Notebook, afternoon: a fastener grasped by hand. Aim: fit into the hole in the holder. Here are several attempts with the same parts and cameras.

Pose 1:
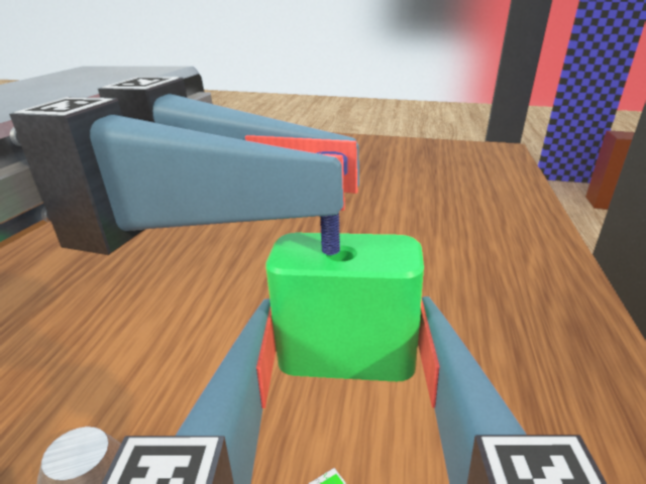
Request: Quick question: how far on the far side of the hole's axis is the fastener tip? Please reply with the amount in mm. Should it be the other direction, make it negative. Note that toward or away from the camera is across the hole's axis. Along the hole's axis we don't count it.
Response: +1.3
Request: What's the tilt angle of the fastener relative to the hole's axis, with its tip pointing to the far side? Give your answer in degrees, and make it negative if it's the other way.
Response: 0
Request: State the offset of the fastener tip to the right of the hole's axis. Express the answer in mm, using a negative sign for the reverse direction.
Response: -2.7
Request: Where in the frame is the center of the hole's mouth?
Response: x=341, y=253
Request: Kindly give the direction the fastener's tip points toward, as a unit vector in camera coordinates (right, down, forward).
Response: [0.04, 0.86, 0.50]

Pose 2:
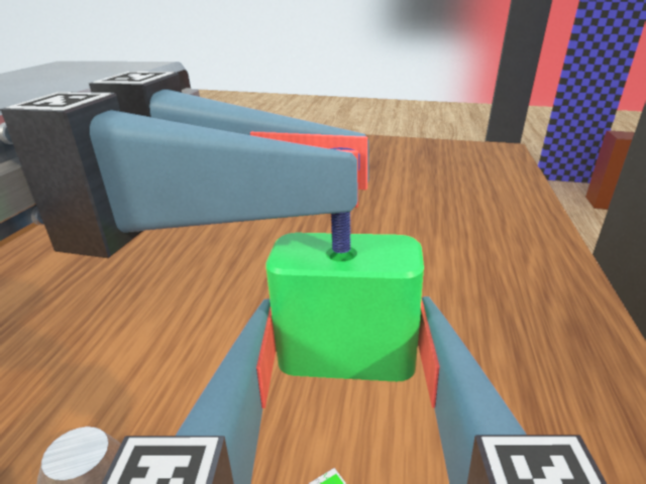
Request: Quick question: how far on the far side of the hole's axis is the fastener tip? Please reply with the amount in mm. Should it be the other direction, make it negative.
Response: 0.0
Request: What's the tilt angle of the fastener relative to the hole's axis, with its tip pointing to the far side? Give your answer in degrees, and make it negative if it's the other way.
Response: 0
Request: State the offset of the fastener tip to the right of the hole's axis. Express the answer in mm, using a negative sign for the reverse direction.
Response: 0.0
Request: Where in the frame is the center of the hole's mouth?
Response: x=341, y=253
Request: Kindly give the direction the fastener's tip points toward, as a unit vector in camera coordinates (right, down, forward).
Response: [0.04, 0.86, 0.50]

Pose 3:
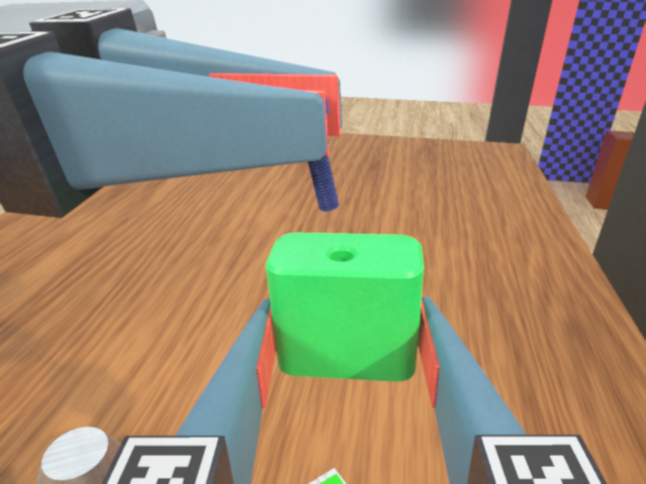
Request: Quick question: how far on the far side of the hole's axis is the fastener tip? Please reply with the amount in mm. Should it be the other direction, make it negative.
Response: -3.9
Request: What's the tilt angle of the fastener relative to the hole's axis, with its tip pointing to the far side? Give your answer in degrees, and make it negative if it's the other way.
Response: +1
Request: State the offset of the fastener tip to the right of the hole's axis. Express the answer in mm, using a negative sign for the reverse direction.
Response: -2.6
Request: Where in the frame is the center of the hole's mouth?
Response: x=341, y=253
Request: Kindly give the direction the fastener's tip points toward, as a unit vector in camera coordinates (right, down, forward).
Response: [0.21, 0.83, 0.51]

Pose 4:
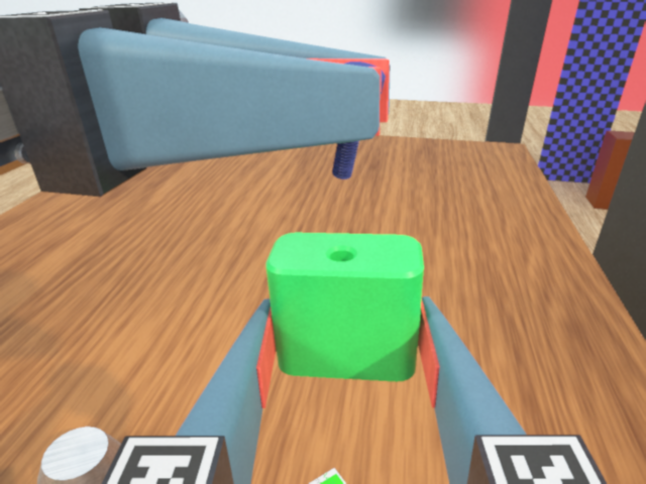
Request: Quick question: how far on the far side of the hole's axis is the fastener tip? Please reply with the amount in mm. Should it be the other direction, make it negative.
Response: +1.8
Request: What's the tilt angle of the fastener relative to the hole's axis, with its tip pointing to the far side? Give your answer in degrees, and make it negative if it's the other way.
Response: +13
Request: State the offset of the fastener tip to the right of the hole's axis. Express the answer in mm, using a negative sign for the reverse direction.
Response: +0.5
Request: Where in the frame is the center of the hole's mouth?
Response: x=341, y=253
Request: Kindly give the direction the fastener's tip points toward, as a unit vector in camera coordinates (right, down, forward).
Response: [-0.15, 0.72, 0.68]

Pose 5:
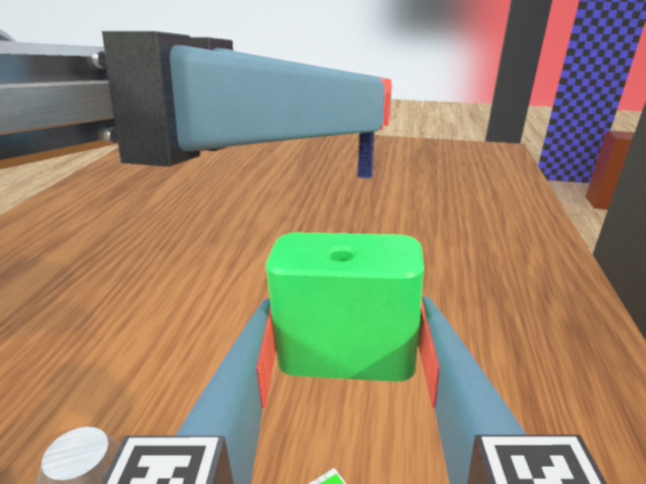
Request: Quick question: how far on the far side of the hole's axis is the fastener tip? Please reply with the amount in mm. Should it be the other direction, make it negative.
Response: +29.6
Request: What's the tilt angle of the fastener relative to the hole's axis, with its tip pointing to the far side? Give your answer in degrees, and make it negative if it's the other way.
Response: -9
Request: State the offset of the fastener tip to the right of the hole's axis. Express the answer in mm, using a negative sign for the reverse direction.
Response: +6.7
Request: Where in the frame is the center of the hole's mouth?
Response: x=341, y=253
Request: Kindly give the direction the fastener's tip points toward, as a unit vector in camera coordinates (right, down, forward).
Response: [-0.01, 0.93, 0.36]

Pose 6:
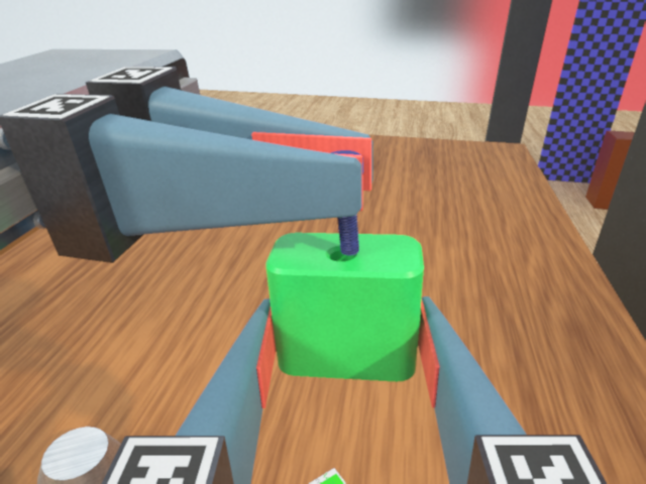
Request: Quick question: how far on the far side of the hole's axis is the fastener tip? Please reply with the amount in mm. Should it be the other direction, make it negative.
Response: -0.6
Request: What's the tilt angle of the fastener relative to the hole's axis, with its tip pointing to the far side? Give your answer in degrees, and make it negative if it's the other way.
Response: +3
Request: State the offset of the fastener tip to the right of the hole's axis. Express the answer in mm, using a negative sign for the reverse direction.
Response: +2.2
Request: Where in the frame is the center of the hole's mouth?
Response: x=341, y=253
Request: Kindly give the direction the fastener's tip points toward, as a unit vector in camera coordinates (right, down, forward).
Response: [0.10, 0.83, 0.54]

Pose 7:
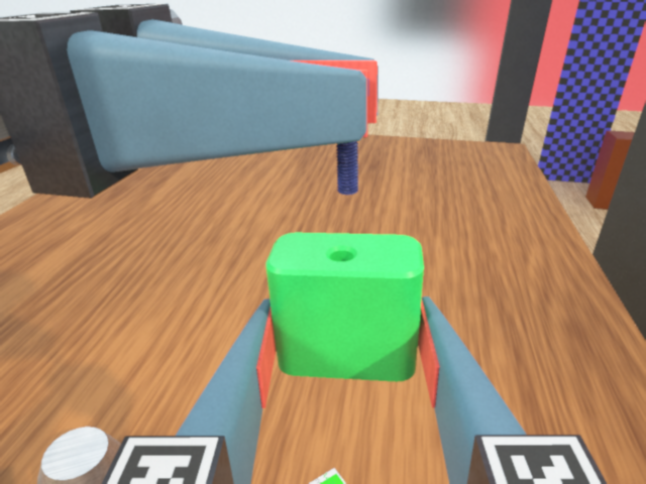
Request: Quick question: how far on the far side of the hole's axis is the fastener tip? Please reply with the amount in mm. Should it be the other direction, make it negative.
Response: -2.4
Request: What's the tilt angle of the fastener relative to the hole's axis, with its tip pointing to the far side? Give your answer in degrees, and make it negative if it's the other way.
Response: 0
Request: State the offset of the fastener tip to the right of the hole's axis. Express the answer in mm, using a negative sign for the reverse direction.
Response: +1.9
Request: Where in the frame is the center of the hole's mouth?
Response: x=341, y=253
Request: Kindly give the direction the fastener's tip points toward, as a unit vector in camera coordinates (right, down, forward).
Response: [0.04, 0.86, 0.51]

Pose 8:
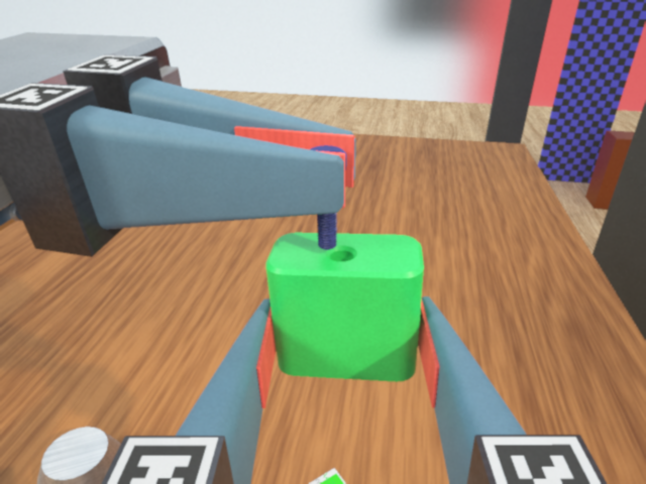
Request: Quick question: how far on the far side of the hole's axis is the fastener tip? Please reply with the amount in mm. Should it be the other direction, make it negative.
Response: +0.9
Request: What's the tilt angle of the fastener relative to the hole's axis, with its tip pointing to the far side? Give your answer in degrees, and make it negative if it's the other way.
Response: +5
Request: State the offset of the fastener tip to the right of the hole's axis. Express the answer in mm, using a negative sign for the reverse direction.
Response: -3.6
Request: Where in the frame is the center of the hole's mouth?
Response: x=341, y=253
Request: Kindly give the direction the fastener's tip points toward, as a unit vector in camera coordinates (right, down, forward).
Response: [0.02, 0.82, 0.58]
